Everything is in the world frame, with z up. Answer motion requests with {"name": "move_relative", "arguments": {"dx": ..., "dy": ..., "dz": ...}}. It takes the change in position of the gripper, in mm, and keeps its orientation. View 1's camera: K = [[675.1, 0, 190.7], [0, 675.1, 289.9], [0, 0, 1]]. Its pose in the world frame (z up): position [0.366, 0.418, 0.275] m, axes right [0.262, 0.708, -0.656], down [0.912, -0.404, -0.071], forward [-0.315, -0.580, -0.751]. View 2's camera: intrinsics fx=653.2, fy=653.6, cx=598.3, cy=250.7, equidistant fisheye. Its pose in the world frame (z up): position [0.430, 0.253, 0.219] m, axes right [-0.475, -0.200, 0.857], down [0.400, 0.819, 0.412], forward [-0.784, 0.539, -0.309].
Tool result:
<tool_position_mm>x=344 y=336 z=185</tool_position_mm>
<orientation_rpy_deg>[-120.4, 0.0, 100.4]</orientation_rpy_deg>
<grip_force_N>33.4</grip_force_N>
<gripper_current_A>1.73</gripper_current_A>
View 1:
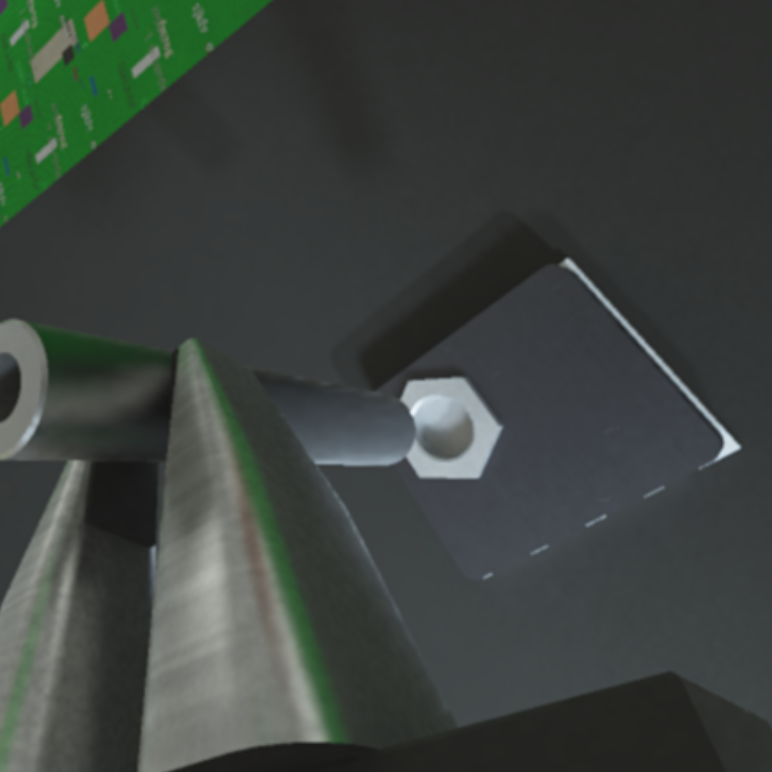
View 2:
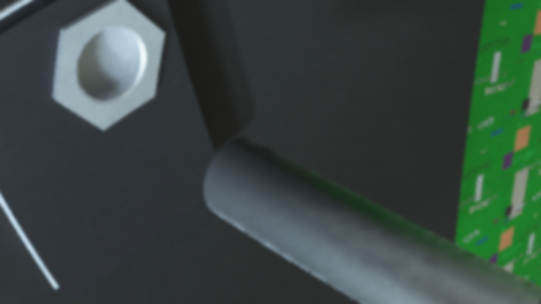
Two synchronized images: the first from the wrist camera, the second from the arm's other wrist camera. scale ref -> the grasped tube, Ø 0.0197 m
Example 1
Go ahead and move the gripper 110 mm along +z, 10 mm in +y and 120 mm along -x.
{"name": "move_relative", "arguments": {"dx": -120, "dy": 10, "dz": 110}}
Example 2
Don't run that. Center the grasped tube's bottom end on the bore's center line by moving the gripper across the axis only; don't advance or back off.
{"name": "move_relative", "arguments": {"dx": 2, "dy": -12, "dz": 0}}
